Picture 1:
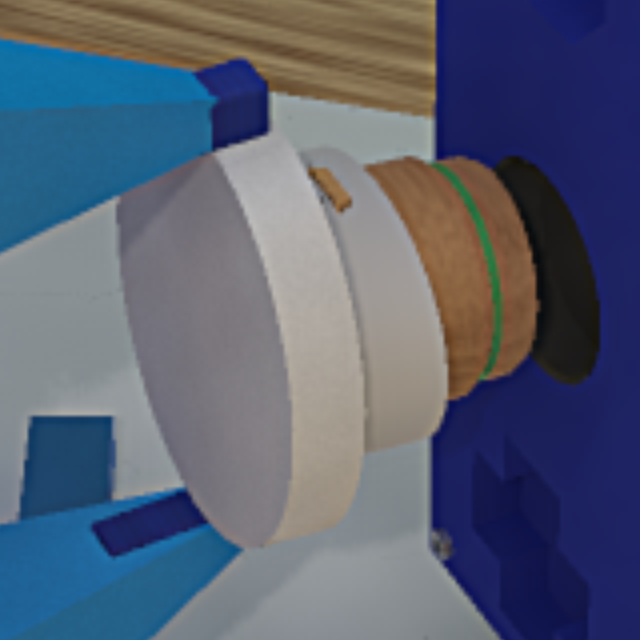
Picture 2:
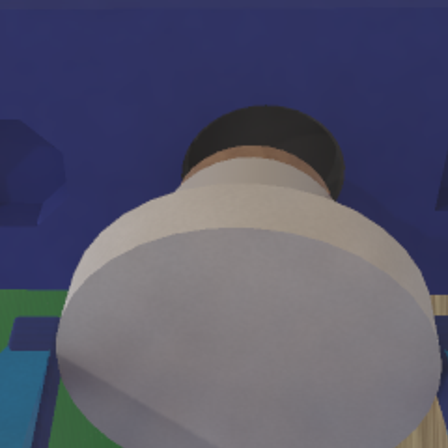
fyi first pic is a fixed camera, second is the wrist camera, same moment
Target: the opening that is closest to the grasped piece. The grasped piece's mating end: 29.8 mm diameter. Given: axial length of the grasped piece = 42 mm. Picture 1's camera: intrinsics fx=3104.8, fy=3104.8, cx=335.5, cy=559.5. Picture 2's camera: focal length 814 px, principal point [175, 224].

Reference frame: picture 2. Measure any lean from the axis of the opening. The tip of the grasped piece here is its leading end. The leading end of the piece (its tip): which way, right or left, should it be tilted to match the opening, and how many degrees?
Left, 4°
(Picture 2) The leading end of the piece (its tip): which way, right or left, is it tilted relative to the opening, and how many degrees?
Right, 4°
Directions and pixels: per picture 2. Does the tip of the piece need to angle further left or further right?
Further left
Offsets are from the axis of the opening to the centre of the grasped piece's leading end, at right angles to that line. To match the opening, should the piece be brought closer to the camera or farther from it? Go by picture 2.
Closer
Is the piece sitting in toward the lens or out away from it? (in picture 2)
out
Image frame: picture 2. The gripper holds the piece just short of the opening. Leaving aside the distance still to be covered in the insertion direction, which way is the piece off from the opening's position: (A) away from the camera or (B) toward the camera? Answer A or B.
A
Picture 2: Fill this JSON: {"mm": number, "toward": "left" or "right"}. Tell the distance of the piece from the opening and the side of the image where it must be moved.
{"mm": 2, "toward": "right"}
